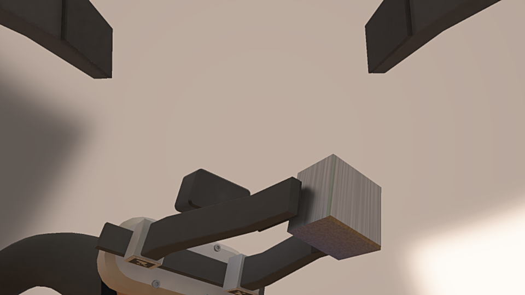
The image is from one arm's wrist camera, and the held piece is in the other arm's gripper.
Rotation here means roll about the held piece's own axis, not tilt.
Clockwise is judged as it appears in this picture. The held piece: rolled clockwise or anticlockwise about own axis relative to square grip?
Clockwise

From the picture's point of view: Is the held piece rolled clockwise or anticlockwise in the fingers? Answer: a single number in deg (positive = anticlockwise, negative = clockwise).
-5.6

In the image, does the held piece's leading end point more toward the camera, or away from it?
Toward

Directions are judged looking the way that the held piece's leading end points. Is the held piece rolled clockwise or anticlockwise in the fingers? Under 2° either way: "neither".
Anticlockwise
